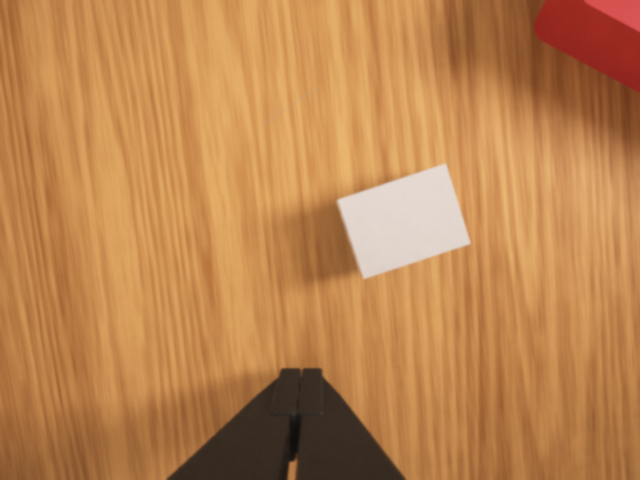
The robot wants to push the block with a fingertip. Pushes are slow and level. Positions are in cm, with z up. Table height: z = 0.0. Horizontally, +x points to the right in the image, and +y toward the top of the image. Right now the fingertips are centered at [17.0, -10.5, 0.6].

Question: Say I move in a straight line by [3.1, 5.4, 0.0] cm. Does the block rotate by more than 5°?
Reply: Yes

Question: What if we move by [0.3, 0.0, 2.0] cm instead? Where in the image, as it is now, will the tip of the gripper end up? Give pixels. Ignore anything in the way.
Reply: [309, 421]

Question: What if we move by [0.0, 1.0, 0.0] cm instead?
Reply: [301, 356]
